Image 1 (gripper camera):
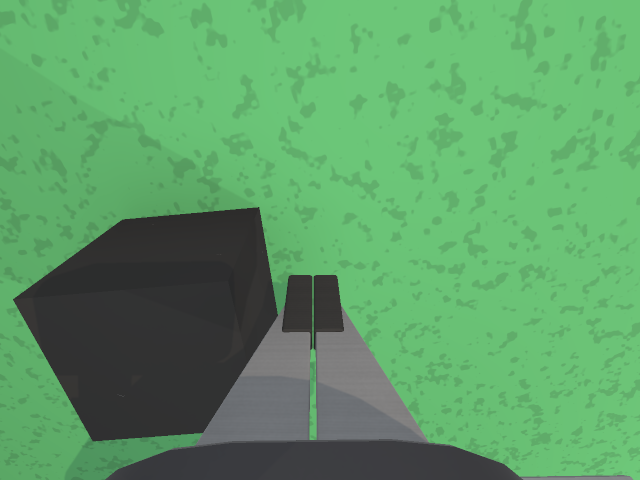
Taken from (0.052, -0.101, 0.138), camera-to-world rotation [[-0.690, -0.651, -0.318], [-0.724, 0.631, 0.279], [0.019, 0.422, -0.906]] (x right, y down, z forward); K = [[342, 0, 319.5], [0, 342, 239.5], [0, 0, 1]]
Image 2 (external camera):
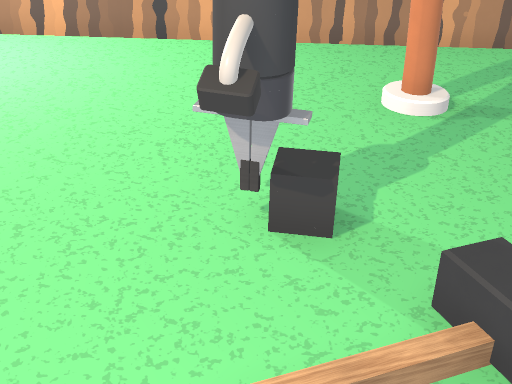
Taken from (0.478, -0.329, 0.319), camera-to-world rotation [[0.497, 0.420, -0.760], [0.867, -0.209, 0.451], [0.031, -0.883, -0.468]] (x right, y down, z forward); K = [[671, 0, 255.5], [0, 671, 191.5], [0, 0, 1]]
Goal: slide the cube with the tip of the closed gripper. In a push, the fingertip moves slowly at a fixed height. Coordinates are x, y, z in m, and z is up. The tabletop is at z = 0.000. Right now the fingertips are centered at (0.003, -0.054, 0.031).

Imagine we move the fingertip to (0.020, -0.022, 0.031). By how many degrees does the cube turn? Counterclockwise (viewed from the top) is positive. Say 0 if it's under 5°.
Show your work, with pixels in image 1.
The push goes from (313, 283) to (223, 306).
In image 1, it goes mostly left.
The center of mass is at (184, 312).
The push's line passes through the center of mass.
Pushing left, through the center of mass, slides it with almost no turn.
Answer: 0

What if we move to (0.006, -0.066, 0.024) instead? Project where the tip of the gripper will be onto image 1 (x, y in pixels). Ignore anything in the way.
(330, 249)

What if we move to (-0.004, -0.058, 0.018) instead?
(334, 270)

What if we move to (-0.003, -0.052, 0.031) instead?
(321, 297)

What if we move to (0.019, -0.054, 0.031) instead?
(282, 256)

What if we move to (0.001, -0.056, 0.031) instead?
(322, 284)

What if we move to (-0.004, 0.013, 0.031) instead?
(214, 386)
